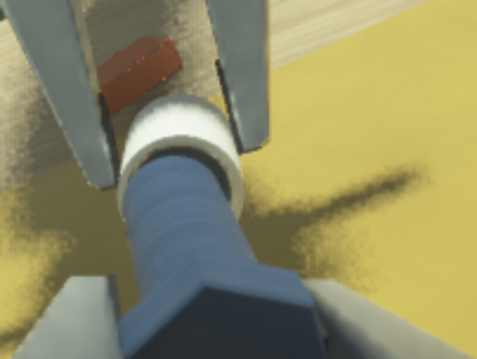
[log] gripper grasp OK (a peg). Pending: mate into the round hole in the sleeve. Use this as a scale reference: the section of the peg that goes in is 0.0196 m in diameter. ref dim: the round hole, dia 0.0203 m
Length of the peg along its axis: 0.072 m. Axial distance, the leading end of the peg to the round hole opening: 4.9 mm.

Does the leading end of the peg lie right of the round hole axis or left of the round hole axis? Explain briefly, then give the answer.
Tip at [171, 201], round hole at [180, 196]
Gap along the axis ≈ 4.9 mm
Pushed straight in, it lands at [171, 193]
Its miss has a component of 9.0 px left
Scale that way ≈ 5.03 px/mm
Offset = 9.0 / 5.03 = 1.8 mm
Answer: left
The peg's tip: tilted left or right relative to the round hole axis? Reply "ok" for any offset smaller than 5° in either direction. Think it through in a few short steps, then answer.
Tip at [171, 201]
50 mm back along its center line: [207, 309]
If it were straight, that would be at [167, 306]
The difference has a component of 40.5 px right
At about 6.7 px/mm, that's 40.5 / 6.7 = 6.0 mm
Its back end leans asin(6.0 / 50) = 7° that way, so its tip points left
Answer: left
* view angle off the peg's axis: 20°
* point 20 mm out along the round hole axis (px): [180, 230]
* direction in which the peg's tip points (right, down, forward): [-0.01, -0.38, 0.92]
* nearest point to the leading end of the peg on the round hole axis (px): [180, 204]
